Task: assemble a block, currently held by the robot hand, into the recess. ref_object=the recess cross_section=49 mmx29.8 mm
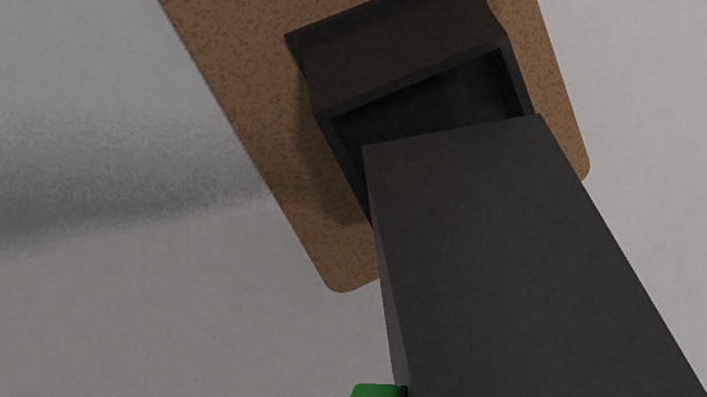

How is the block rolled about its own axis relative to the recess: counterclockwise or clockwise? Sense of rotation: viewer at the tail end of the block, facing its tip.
Clockwise
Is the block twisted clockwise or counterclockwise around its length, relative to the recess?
Clockwise
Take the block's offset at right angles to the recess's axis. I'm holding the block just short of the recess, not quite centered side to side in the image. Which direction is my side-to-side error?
Leftward.
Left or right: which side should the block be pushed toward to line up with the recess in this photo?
right
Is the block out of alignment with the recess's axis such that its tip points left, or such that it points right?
Right
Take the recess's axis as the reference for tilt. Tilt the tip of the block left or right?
Left
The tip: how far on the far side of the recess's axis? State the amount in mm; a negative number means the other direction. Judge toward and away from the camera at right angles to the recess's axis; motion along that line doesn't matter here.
5.1
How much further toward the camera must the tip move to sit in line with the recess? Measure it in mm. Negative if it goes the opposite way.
5.1
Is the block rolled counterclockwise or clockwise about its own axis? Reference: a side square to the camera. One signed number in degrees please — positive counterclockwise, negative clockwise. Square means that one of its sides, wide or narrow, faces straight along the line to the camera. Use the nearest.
-11
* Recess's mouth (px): x=464, y=191
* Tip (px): x=463, y=246
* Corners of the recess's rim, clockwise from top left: x=329, y=119, x=499, y=47, x=573, y=250, x=432, y=320
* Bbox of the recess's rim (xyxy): [329, 47, 573, 320]
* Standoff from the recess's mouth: 7.6 mm
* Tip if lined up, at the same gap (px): x=474, y=215
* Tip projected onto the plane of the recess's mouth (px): x=453, y=221
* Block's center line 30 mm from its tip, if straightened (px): x=511, y=370
